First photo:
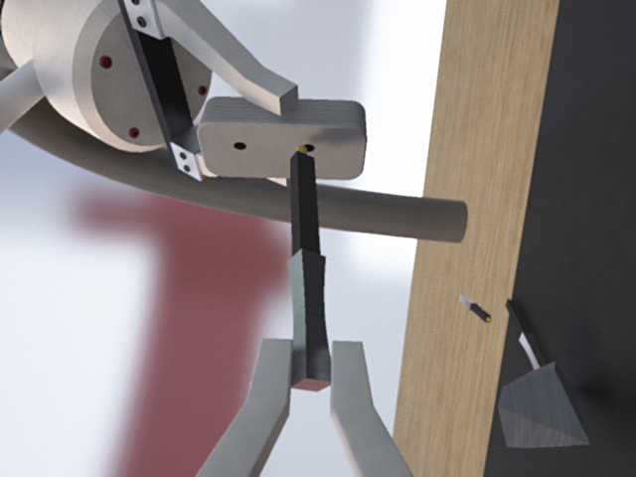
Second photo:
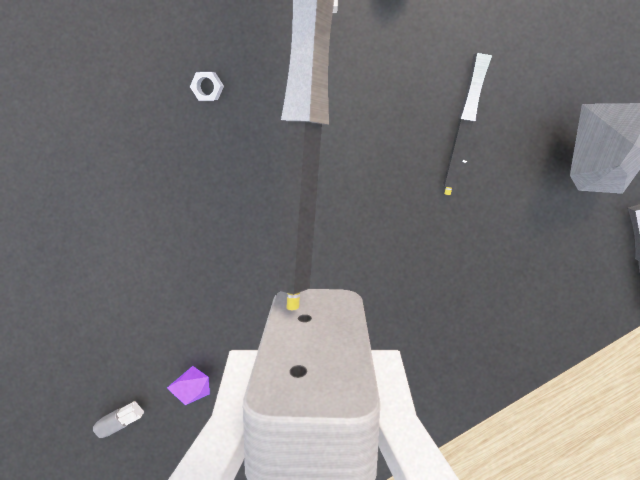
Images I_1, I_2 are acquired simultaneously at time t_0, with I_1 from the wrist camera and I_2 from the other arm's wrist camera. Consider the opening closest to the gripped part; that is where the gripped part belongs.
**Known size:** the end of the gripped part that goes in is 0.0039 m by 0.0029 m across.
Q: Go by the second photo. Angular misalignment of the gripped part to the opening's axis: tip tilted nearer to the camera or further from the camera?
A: Nearer
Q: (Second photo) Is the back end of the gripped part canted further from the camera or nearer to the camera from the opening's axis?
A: Further
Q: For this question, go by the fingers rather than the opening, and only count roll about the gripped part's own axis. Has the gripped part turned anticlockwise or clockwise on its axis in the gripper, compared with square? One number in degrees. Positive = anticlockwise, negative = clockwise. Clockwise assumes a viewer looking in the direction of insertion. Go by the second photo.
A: -32
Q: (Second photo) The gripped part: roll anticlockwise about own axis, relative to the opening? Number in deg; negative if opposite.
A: -32
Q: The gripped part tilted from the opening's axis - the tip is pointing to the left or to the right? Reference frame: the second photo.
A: Left
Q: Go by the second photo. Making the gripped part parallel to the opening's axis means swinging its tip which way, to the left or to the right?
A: Right
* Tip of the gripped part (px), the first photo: [301, 148]
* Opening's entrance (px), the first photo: [308, 148]
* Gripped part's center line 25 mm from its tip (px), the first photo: [304, 202]
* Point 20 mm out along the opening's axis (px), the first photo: [305, 186]
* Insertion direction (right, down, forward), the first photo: [0.03, -0.77, 0.63]
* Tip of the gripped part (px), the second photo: [292, 307]
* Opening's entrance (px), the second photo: [304, 318]
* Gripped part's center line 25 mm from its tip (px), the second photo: [299, 211]
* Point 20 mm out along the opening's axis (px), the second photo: [305, 245]
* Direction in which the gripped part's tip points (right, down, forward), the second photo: [-0.08, 0.98, 0.18]
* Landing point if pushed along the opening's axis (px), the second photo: [292, 321]
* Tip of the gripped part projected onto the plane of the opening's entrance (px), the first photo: [302, 141]
